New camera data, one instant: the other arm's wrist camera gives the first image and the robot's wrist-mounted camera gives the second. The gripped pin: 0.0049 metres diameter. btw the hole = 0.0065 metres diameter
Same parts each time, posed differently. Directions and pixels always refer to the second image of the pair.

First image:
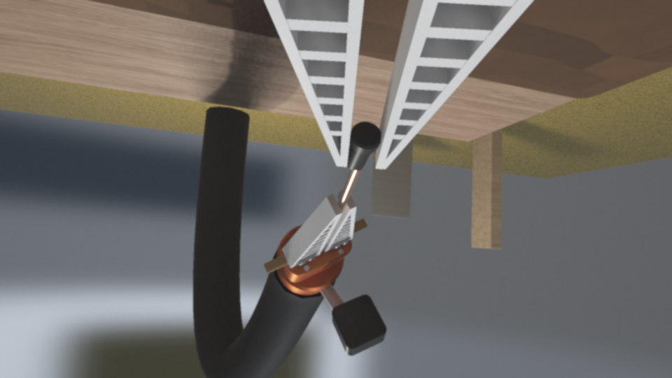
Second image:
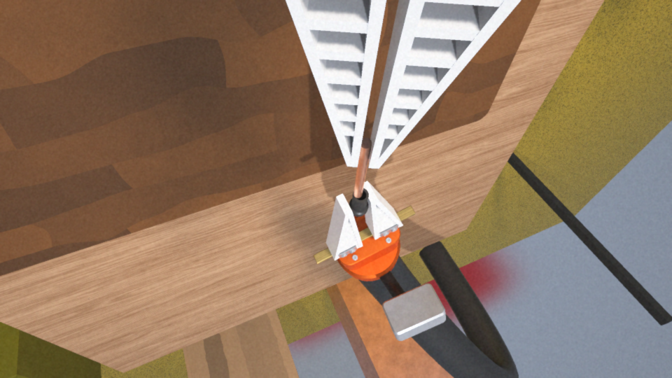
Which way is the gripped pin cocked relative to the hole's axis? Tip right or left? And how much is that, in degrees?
Right, 1°
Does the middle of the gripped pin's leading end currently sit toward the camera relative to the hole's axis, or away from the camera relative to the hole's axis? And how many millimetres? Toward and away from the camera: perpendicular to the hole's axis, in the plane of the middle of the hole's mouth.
Toward, 1 mm
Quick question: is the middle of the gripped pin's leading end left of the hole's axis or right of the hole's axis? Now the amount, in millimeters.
Left, 2 mm
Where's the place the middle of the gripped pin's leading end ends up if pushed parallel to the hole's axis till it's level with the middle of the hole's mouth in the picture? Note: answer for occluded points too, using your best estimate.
[357, 196]
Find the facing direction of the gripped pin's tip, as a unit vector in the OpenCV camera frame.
[0.01, 0.33, 0.94]
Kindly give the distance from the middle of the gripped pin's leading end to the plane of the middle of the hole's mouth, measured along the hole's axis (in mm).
5 mm

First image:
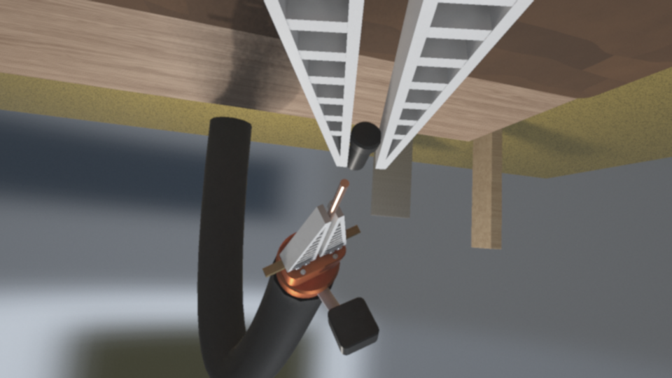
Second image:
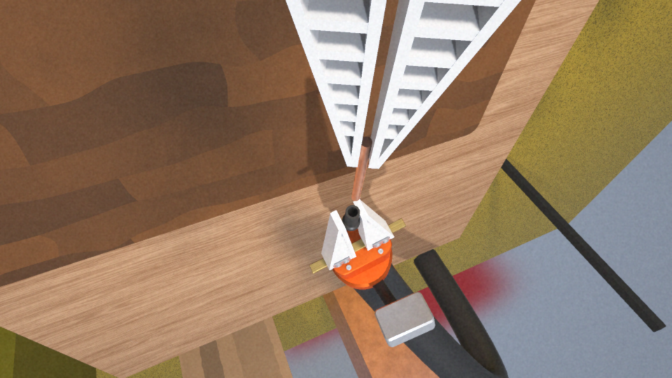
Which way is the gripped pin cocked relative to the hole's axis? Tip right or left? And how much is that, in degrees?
0°
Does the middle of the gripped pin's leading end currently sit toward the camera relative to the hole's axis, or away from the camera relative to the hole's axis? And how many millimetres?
0 mm
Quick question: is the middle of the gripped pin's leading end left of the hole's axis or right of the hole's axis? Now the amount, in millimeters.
0 mm
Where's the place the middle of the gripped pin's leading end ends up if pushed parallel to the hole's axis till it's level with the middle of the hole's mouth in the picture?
[352, 212]
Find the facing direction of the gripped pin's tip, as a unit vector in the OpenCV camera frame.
[-0.02, 0.37, 0.93]
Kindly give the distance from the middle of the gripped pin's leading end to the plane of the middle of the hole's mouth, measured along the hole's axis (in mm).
27 mm
